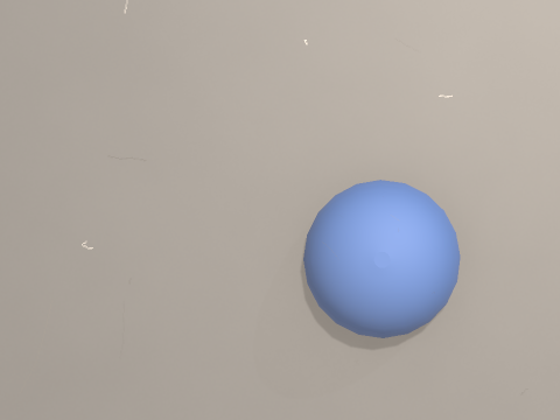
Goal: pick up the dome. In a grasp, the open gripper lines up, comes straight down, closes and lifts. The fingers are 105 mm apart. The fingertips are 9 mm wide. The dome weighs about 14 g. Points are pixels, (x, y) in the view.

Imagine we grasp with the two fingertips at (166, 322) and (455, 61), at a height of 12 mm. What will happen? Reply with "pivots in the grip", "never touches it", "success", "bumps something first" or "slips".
never touches it
